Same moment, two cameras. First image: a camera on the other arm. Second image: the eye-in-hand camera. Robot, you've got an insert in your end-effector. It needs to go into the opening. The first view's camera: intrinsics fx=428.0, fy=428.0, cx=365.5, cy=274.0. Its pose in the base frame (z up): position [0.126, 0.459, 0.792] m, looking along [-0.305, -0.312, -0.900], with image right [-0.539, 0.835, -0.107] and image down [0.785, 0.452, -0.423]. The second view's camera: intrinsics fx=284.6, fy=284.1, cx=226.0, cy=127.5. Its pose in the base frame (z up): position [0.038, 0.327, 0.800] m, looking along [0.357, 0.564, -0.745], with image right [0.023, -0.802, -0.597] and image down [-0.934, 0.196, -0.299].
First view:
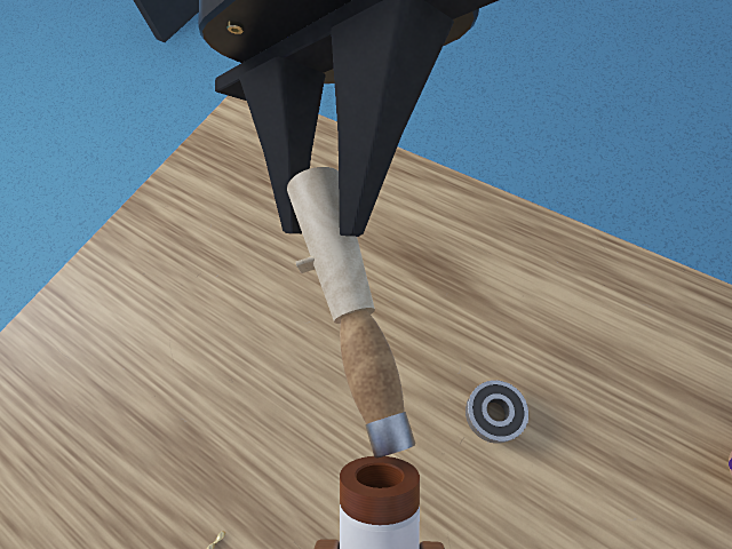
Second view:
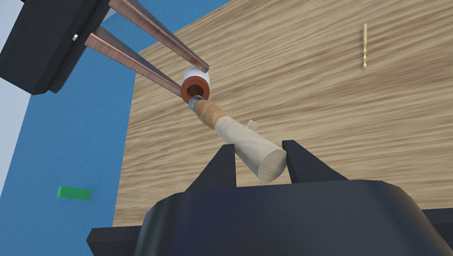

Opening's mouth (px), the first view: (379, 474)
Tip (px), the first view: (395, 451)
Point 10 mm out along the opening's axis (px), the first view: (379, 435)
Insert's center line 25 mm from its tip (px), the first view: (367, 359)
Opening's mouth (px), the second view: (195, 92)
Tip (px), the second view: (195, 102)
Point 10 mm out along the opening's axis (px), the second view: (194, 98)
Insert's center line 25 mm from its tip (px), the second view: (213, 116)
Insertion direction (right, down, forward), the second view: [-0.06, -0.49, 0.87]
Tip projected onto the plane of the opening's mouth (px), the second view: (195, 100)
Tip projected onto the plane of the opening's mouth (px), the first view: (395, 467)
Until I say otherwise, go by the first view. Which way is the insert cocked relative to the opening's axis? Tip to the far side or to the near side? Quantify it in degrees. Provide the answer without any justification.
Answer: 22° to the near side
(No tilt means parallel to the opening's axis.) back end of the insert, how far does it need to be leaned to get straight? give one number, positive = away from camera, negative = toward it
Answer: -22°
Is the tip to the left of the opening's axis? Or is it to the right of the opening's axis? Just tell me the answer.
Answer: Right
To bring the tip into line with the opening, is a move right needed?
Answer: No
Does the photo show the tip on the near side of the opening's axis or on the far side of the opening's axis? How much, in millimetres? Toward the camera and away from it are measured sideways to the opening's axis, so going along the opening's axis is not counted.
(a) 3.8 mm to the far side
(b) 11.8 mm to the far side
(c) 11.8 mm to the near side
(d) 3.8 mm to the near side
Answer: a
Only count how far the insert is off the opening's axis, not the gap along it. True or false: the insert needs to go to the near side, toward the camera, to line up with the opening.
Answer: True
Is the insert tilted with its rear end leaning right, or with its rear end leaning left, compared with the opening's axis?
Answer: Left
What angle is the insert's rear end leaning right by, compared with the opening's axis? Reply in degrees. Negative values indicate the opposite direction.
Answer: -18
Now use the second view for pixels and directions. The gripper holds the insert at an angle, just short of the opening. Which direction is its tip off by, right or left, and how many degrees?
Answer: Left, 28 degrees
